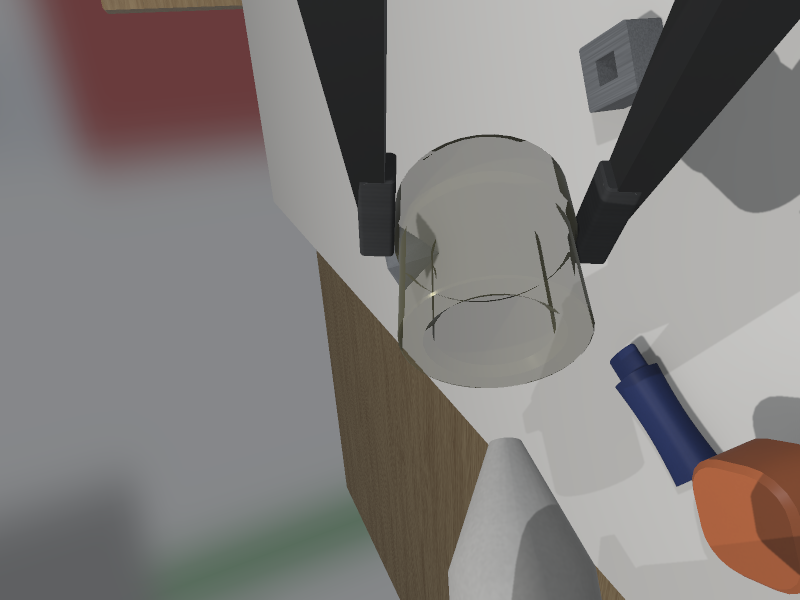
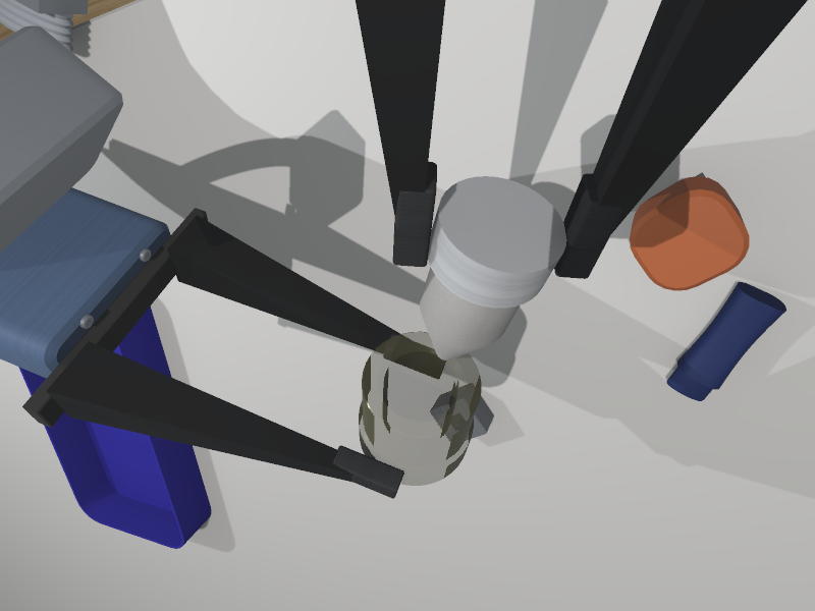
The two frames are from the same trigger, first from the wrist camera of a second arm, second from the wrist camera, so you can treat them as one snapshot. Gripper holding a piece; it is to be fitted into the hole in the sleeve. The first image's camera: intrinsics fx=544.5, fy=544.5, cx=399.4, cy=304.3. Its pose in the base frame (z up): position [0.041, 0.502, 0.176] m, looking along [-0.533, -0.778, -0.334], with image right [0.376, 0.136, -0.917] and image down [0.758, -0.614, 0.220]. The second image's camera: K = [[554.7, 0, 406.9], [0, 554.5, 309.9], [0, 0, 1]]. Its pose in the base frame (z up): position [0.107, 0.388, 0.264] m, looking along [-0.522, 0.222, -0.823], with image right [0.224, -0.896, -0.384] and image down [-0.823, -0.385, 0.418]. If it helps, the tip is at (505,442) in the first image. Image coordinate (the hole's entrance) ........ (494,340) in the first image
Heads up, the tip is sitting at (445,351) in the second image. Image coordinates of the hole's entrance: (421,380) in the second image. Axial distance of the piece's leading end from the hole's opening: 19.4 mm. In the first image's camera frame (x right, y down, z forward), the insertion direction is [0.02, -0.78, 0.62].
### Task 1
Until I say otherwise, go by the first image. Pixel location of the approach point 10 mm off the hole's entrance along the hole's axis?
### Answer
(498,383)
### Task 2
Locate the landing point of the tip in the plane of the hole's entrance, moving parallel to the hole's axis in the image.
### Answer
(496,355)
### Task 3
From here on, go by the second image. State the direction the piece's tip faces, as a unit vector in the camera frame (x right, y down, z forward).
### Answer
[-0.17, 0.58, 0.80]
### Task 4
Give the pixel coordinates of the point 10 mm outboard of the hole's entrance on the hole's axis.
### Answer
(424,365)
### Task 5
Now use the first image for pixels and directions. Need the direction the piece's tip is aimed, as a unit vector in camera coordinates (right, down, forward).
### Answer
[-0.01, -0.85, 0.53]
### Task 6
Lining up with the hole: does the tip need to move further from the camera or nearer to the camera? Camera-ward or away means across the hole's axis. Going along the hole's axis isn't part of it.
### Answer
Nearer
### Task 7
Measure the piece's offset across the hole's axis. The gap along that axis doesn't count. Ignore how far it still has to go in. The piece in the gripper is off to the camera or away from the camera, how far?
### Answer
Away from the camera, 5.7 mm.
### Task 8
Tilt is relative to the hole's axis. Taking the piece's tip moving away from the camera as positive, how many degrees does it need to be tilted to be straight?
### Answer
7°
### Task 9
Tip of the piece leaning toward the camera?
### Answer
Yes
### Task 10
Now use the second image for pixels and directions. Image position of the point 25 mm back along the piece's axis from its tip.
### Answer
(467,302)
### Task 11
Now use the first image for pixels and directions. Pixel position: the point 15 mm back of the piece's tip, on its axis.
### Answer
(515,527)
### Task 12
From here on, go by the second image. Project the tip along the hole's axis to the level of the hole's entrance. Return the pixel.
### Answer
(439,383)
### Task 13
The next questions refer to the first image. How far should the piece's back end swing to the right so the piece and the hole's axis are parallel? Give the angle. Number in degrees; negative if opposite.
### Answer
-1
